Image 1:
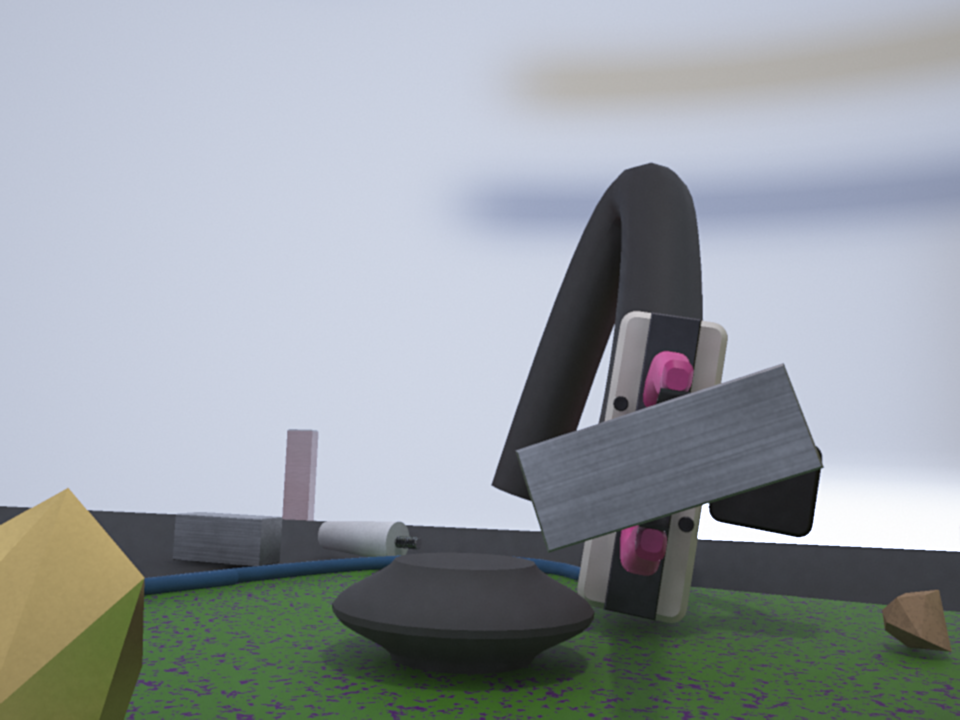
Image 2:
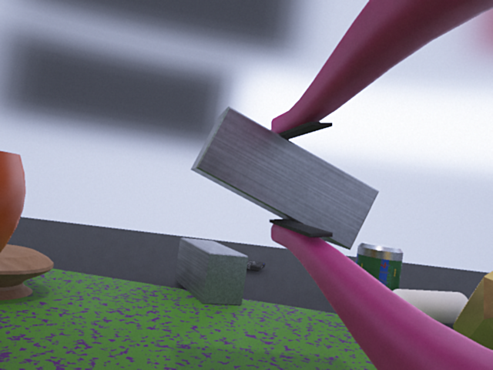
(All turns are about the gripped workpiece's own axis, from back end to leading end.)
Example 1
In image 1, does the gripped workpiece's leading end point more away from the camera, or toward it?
Toward
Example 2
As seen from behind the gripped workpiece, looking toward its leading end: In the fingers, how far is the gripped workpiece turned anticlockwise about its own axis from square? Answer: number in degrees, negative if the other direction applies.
-28
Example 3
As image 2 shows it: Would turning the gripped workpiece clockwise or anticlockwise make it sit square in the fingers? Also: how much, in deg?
Anticlockwise, 28°
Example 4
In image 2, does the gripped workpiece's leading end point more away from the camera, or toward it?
Away
